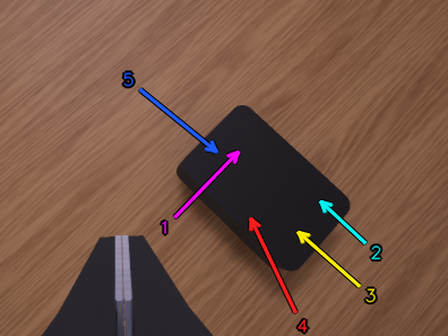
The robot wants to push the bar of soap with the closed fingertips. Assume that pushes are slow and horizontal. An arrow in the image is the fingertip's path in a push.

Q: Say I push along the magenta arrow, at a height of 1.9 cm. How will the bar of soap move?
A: It slides, and turns clockwise by about 35° (seen from above).
